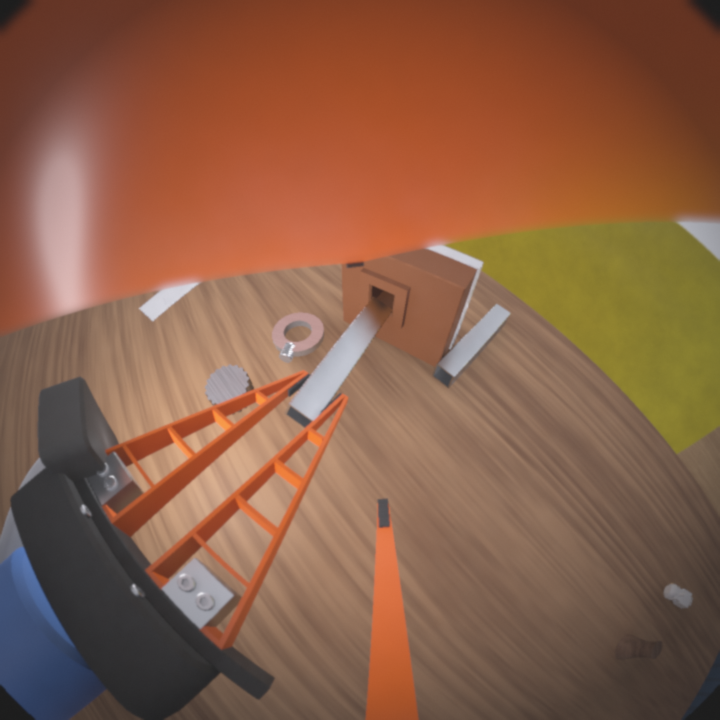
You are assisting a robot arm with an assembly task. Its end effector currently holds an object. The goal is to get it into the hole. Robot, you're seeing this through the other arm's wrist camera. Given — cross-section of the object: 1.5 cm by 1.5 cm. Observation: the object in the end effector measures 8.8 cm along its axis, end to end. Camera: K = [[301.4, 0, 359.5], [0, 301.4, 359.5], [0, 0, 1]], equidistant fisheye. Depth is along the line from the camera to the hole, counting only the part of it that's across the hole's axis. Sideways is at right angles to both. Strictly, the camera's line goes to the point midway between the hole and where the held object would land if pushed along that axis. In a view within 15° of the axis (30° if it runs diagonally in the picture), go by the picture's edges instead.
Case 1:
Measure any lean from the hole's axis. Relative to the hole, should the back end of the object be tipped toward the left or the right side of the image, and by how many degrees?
Toward the left side, 4 degrees

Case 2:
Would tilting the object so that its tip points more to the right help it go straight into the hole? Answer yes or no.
yes

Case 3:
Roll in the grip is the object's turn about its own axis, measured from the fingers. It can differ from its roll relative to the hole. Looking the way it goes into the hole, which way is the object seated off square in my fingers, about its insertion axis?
Clockwise

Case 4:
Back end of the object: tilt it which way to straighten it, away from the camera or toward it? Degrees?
Away from the camera, 7°

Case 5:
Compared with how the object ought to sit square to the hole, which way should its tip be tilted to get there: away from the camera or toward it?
Toward it

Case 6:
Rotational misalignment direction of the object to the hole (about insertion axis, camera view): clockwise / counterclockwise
clockwise

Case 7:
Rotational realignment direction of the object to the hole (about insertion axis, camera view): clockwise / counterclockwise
counterclockwise

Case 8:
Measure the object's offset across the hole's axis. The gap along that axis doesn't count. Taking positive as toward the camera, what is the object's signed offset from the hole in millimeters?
-5 mm

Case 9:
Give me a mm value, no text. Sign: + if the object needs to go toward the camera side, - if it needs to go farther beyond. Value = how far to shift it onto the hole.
5
